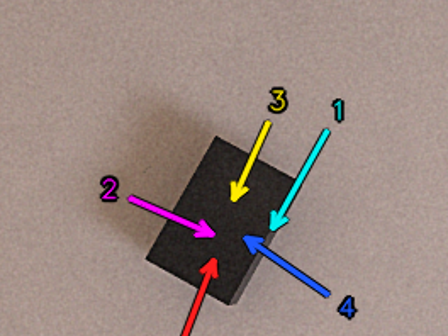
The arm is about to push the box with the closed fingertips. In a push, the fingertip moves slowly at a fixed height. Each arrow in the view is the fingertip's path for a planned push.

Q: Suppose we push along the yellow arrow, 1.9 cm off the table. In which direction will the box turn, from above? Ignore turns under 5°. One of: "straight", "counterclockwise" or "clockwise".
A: straight

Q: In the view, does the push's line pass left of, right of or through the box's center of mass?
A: Through it

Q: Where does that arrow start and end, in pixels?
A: From (268, 123) to (234, 198)
